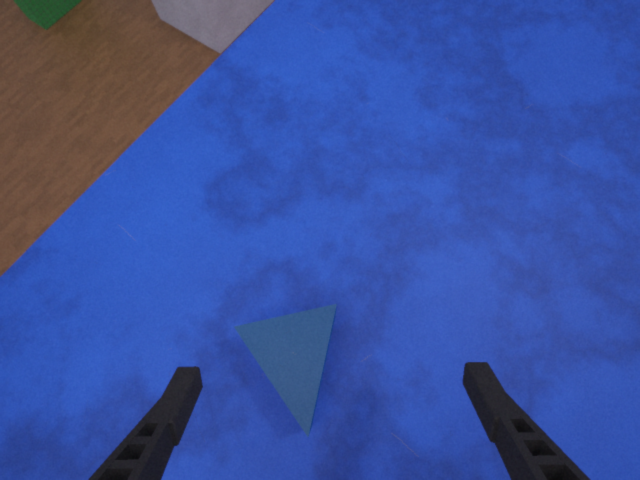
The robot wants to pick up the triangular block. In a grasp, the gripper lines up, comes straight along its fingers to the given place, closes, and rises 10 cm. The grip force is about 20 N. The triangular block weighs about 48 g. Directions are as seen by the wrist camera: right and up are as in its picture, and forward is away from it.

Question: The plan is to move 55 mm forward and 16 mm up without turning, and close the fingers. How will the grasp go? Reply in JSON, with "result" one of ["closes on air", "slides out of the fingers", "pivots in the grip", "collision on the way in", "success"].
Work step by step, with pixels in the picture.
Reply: Open fingertips: (232, 311) and (425, 308)
Their height above the table: 24 mm
Way in: clear.
The fingers overlap it by 18 mm from their tips.
Width at the pads: 53 mm
Once gripped, the pads press on it head-on.
Weight: about 48 g
Center of mass: (295, 354)
The pads can hold that.
Answer: {"result": "success"}

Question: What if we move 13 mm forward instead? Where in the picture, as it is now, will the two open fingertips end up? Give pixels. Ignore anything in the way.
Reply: (210, 366) and (451, 362)

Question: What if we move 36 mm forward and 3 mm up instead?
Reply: (224, 344) and (435, 341)

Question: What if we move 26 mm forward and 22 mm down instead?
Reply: (218, 403) and (442, 400)

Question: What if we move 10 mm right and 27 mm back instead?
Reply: (206, 406) and (525, 402)
